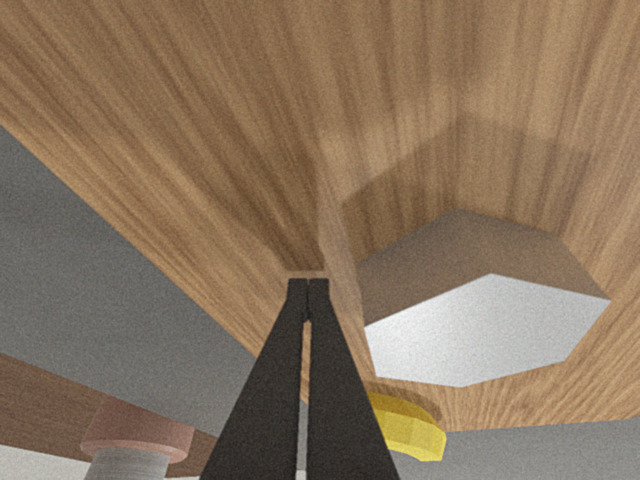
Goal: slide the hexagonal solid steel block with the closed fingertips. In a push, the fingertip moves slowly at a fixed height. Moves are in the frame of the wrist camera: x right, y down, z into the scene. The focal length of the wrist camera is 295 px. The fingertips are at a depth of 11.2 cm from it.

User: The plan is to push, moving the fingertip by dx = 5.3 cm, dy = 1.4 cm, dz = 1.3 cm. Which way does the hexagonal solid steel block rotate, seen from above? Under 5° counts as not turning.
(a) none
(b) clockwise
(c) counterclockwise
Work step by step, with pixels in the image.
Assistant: The push goes from [309, 284] to [436, 311].
In the image, it goes mostly right.
The center of mass is at [458, 311]. Projected to the push's height, it's at [452, 293].
The push's line passes below the center of mass.
Pushing right, below the center of mass, turns it counterclockwise.
Answer: c
